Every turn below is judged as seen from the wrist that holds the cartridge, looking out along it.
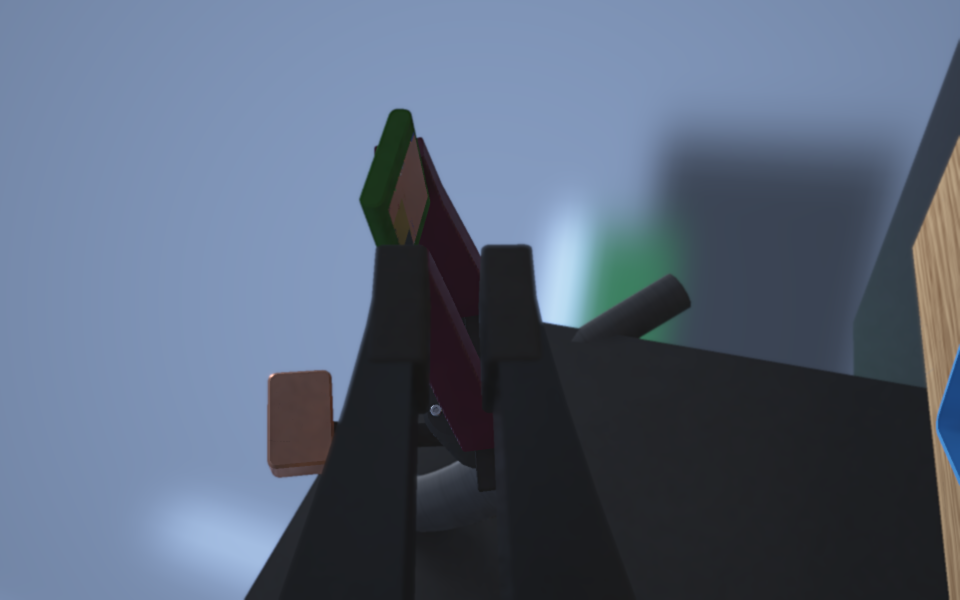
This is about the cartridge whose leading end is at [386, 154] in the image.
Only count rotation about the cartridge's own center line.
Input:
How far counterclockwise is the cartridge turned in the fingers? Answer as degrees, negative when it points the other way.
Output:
16

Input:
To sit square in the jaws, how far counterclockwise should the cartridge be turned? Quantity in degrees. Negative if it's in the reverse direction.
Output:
-16
